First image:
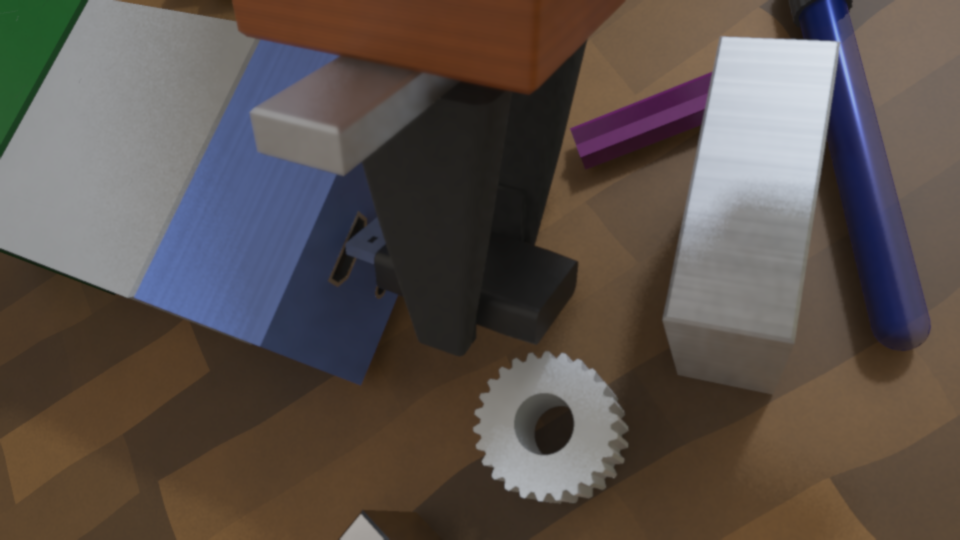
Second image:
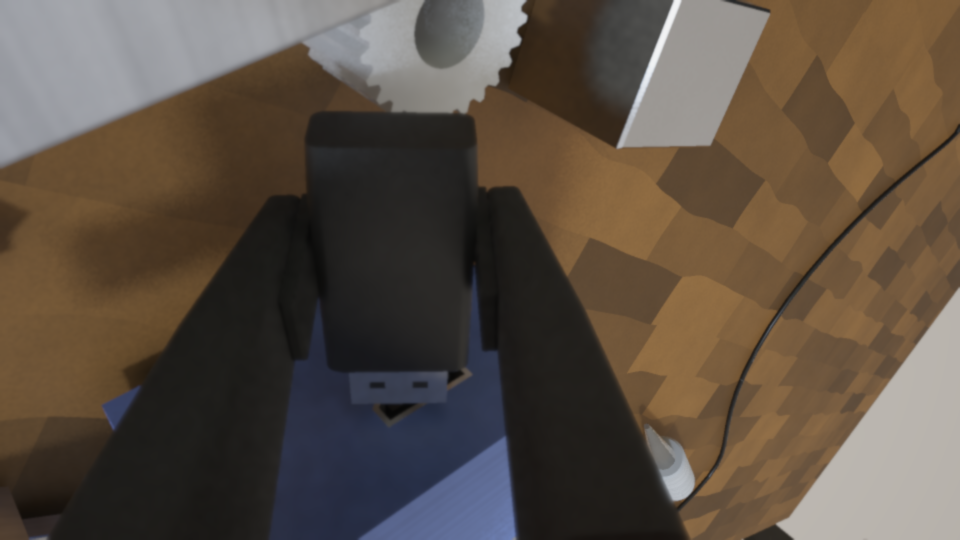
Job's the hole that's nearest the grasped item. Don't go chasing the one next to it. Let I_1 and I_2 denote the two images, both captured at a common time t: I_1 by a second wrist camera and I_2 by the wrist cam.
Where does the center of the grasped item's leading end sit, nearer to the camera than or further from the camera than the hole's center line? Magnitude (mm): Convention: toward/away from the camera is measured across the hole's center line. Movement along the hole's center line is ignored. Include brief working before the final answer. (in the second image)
The second image: tip at (399, 392), hole at (419, 386)
The first image: tip at (365, 235), hole at (350, 250)
Let g be the gap along the axis, d the offset away from the second image's camera, and s the offset to the right in the second image
s ≈ -3.0 mm
In the second image it looks -0.7 mm out along the axis: 0.64 g + 0.77 d + 0.02 s = -0.7
In the first image it looks -4.2 mm across the axis (down is positive): 0.69 d + 0.72 s = -4.2
Solving: g = 2.6 mm, d = -3.0 mm
Answer: nearer, 3.0 mm
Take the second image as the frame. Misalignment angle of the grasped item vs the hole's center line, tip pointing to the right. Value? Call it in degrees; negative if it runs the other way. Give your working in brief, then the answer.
Tip at (399, 392)
30 mm back along its center line: (395, 233)
If it were straight, that would be at (386, 237)
The difference has a component of 8.6 px to the right
At about 8.05 px/mm, that's 8.6 / 8.05 = 1.1 mm
Its back end leans asin(1.1 / 30) = 2° that way, so its tip points to the left
Answer: -2
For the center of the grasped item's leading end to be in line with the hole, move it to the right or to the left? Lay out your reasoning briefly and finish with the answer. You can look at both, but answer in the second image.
Tip at (399, 392), hole at (419, 386)
Gap along the axis ≈ 2.5 mm
Pushed straight in, it lands at (400, 403)
Its miss has a component of 19.8 px to the left
Scale that way ≈ 6.49 px/mm
Offset = 19.8 / 6.49 = 3.1 mm
Answer: right
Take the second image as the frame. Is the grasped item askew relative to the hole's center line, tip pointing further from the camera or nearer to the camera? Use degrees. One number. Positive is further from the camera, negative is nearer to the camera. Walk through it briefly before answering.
Tip at (399, 392)
30 mm back along its center line: (395, 233)
If it were straight, that would be at (386, 237)
The difference has a component of 3.8 px further from the camera
At about 4.96 px/mm, that's 3.8 / 4.96 = 0.8 mm
Its back end leans asin(0.8 / 30) = 2° that way, so its tip points nearer to the camera
Answer: -2
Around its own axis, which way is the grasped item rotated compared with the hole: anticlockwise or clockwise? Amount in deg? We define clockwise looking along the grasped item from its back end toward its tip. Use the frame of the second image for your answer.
clockwise, 37 deg
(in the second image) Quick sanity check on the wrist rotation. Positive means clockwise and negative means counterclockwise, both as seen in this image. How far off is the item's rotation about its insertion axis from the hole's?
37°
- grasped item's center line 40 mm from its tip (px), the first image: (535, 294)
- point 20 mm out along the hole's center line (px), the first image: (431, 275)
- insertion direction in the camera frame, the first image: [-0.89, -0.26, 0.38]
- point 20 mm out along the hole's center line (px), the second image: (414, 293)
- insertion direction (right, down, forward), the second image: [-0.02, 0.76, 0.65]
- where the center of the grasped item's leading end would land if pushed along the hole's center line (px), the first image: (356, 232)
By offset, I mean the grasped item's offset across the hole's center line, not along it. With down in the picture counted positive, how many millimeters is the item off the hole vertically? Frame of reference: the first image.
-4.2 mm
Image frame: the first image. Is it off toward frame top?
Yes
